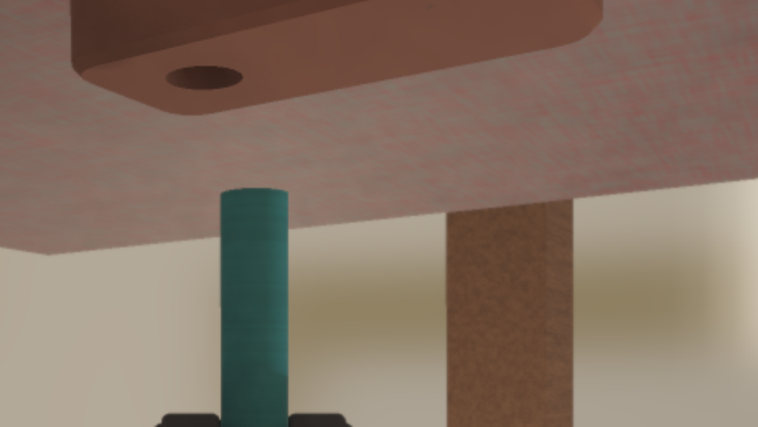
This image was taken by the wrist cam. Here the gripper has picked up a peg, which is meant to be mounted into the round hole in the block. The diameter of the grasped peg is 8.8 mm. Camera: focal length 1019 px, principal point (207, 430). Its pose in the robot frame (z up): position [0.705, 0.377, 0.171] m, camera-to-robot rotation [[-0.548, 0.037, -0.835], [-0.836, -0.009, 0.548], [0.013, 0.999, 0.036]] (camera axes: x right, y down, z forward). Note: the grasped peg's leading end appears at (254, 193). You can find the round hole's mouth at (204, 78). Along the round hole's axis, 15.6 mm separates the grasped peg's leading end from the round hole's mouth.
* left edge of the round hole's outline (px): (165, 79)
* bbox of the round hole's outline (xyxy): [165, 65, 242, 89]
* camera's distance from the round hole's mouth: 14.1 cm
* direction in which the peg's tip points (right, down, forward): [0.00, -1.00, -0.06]
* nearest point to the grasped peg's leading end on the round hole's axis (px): (205, 198)

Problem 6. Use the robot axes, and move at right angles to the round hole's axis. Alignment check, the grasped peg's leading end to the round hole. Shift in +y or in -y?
+y

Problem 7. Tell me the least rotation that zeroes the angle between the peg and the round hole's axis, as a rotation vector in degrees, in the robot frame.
[1, 1, 0]

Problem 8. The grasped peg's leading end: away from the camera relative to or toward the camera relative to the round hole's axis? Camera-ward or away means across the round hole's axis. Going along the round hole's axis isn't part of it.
toward

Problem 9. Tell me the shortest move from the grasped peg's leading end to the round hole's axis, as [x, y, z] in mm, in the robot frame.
[1.3, 6.7, 0.0]

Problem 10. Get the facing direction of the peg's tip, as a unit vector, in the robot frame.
[0.02, -0.02, -1.00]
